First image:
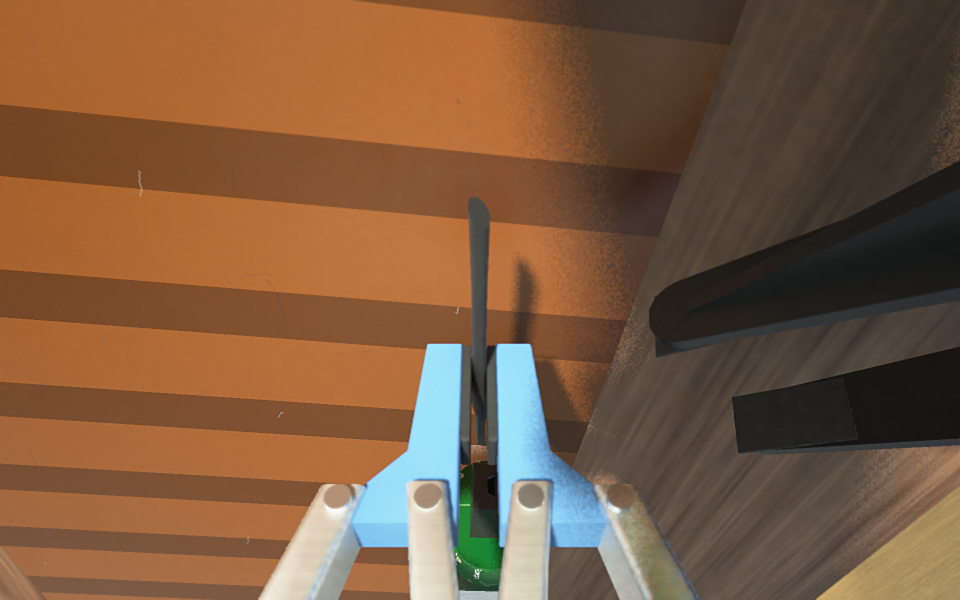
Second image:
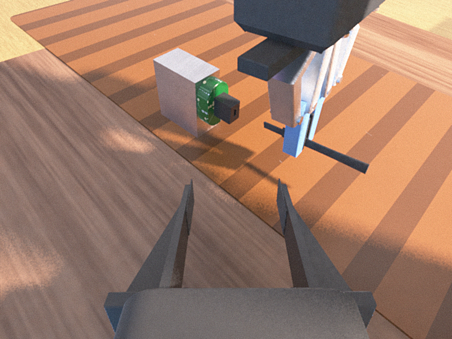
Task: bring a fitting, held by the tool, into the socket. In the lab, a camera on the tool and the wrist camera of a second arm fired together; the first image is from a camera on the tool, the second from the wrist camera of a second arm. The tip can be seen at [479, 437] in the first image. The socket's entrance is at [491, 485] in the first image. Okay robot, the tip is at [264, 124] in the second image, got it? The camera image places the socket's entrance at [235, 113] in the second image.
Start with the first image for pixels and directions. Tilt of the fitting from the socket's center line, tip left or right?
Right

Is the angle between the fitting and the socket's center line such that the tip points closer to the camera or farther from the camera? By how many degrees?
4° farther

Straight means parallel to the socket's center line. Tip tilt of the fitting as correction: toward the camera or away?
As correction, the tip should be tilted 4° toward the camera.

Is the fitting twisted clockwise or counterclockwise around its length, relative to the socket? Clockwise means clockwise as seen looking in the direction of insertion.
Counterclockwise

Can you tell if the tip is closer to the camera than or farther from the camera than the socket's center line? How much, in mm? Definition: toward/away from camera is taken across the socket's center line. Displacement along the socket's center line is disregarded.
0.6 mm closer

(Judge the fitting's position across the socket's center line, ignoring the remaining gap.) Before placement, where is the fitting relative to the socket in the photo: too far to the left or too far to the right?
It's too far to the left.

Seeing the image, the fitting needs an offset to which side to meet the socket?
The right
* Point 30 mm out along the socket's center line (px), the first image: [500, 416]
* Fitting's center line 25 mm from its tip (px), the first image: [479, 374]
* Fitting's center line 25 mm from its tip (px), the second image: [298, 139]
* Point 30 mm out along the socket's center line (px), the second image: [271, 133]
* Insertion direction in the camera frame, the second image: [-0.75, -0.51, 0.41]
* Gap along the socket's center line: 21.1 mm
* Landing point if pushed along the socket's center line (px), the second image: [239, 109]
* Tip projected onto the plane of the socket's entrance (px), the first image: [474, 485]

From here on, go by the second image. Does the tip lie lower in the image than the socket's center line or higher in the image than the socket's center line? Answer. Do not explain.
Higher

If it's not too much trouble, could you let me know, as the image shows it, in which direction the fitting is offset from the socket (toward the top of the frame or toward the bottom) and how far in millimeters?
Toward the top of the frame, 3.2 mm

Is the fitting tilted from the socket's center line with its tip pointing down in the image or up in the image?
Down
